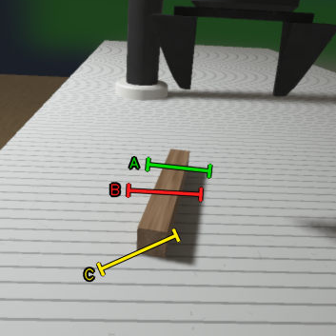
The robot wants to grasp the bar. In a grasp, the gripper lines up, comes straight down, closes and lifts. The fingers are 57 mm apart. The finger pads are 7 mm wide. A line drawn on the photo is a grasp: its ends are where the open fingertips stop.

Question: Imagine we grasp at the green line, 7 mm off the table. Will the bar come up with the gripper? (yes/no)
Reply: yes
